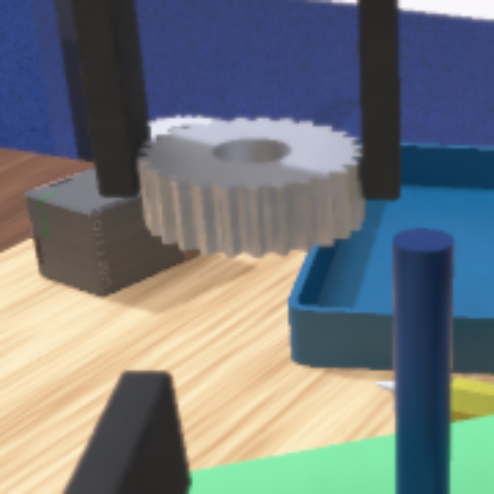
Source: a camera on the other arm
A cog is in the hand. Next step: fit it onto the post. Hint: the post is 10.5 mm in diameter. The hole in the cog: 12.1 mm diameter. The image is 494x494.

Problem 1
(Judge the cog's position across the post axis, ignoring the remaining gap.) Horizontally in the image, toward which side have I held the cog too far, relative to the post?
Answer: The left.
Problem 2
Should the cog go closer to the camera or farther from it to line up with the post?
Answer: Farther
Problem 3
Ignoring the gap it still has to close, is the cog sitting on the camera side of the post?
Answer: Yes
